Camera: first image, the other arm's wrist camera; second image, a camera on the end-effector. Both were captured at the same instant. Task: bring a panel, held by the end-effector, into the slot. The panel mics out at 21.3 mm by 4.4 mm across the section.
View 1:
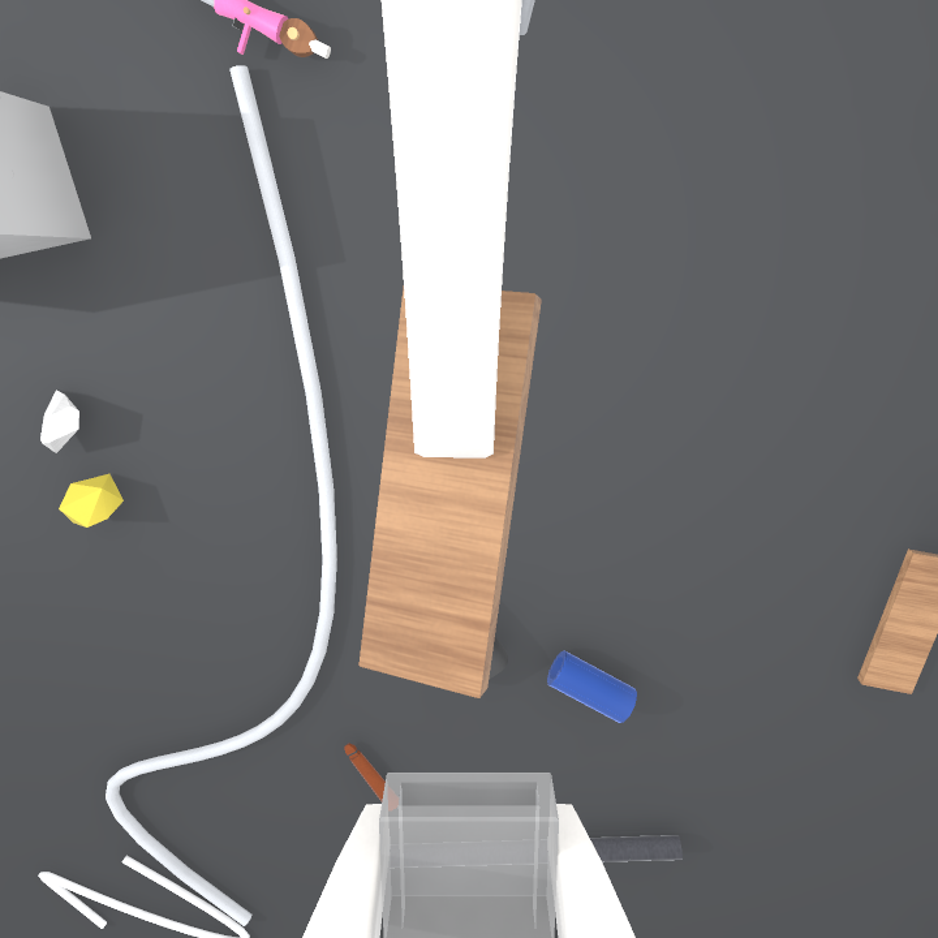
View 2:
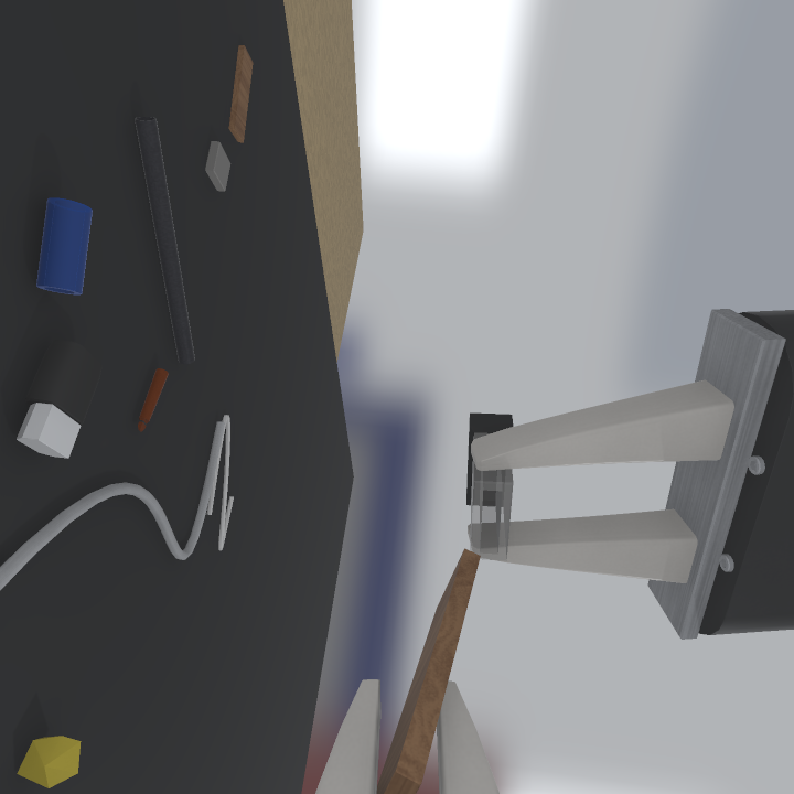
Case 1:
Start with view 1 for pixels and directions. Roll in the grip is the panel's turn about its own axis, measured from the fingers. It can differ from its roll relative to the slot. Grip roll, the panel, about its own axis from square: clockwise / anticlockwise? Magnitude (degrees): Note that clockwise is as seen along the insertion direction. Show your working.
Across its leading end, its midline runs from (364, 662) to (483, 694)
Square in the fingers, that would run from (358, 670) to (486, 685)
So it's rolled about 19° clockwise
Answer: 19° clockwise
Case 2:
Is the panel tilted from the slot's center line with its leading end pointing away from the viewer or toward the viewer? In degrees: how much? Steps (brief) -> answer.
If it were straight, the panel would be seen about 58° from end-on
It's seen about 67° from end-on
Its rear end leans 67 - 58 = 9° away from the viewer, so its leading end points toward the viewer
Answer: 9° toward
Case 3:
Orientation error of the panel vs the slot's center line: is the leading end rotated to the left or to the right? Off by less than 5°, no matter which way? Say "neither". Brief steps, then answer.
Leading end at (422, 677)
30 mm back along its center line: (445, 499)
If it were straight, that would be at (419, 505)
The difference has a component of 25.9 px to the right
At about 6.37 px/mm, that's 25.9 / 6.37 = 4.1 mm
Its rear end leans asin(4.1 / 30) = 8° that way, so its leading end points to the left
Answer: Left
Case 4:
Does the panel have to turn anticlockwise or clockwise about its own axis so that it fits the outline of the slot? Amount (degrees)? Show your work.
Across its leading end, its midline runs from (364, 662) to (483, 694)
Matched to the slot, that would run from (358, 670) to (486, 685)
So it's rolled about 19° clockwise
Answer: 19° anticlockwise
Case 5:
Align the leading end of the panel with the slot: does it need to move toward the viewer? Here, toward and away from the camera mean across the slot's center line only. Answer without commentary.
Yes
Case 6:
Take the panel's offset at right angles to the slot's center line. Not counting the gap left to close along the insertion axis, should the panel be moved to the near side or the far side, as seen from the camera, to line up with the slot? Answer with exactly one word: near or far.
near
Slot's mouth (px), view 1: (468, 793)
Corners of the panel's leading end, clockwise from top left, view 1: (358, 666), (370, 658), (487, 689), (479, 699)
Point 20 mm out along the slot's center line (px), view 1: (468, 683)
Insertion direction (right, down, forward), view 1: [0.00, 0.96, 0.26]
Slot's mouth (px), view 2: (490, 523)
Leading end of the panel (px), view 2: (458, 582)
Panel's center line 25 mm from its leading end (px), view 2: (437, 650)
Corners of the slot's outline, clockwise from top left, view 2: (483, 490), (502, 491), (498, 554), (479, 553)
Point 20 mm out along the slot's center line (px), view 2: (492, 574)
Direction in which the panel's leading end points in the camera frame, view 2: [0.28, -0.32, 0.91]
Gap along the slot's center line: 15.5 mm
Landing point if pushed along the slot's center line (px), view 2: (459, 542)
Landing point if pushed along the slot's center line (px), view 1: (424, 758)
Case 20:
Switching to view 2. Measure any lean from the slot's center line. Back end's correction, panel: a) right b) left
a
